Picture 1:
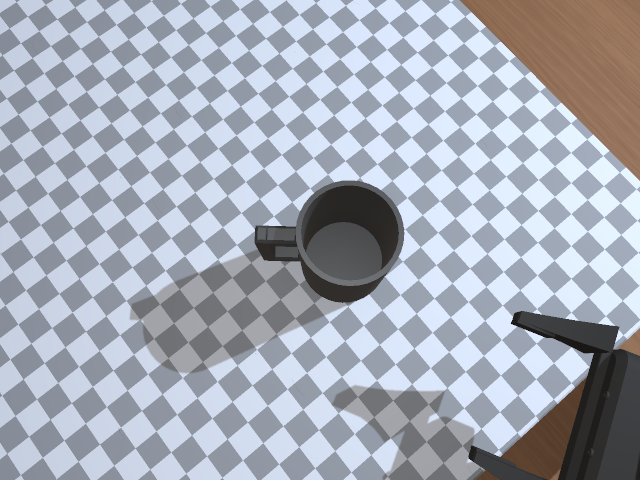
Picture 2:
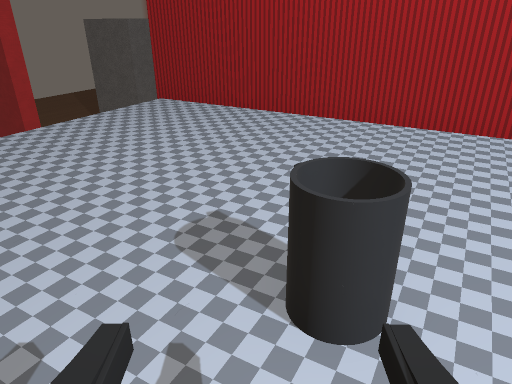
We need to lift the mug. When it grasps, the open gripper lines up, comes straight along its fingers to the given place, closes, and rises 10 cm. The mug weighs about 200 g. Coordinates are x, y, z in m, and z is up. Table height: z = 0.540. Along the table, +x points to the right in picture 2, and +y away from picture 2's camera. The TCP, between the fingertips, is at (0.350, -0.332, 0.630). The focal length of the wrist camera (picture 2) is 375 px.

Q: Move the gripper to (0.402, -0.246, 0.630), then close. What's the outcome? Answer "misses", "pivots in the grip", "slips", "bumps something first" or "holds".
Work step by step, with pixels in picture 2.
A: Open fingertips: (278, 211) and (428, 211)
Their height above the table: 0.090 m
Way in: clear.
The fingers overlap it by 0.005 m from their tips.
They meet a corner or a slope.
That's too steep for friction to hold.
Answer: slips
